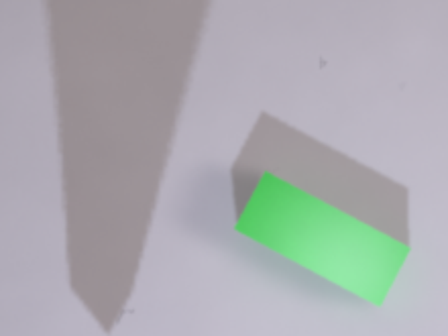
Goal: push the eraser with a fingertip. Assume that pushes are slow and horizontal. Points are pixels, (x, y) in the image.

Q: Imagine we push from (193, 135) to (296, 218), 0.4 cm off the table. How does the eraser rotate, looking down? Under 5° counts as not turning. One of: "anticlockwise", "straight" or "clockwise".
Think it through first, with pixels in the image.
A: In the image, it goes mostly right.
The center of mass is at (322, 239).
The push's line passes through the center of mass.
Pushing right, through the center of mass, slides it with almost no turn.
Answer: straight
